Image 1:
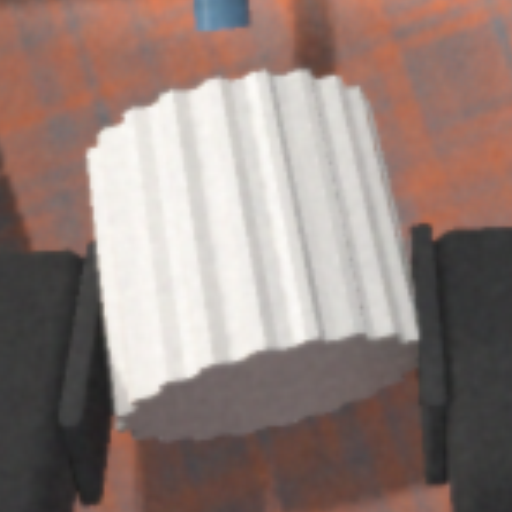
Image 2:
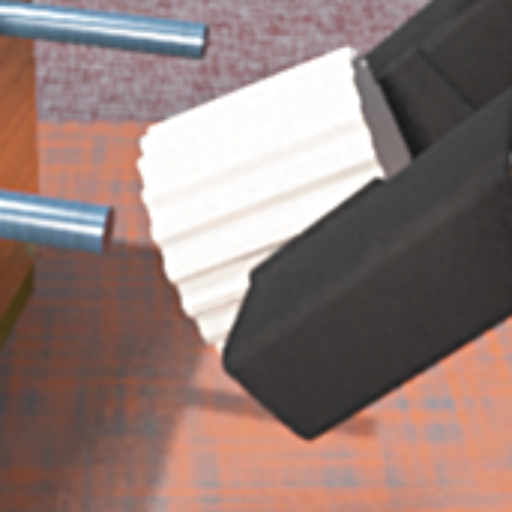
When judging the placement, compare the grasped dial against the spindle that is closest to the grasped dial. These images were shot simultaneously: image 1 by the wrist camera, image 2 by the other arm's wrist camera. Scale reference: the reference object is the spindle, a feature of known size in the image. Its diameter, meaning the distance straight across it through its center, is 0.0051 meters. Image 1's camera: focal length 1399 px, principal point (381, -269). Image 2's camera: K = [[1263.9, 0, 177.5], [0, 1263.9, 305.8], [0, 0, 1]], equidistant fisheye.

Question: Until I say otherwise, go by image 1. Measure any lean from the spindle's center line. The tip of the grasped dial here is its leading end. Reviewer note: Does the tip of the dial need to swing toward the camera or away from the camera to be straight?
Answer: The tip needs to swing 30° toward the camera.
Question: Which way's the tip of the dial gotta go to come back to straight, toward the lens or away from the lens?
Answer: Toward
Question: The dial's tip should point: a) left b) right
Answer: b
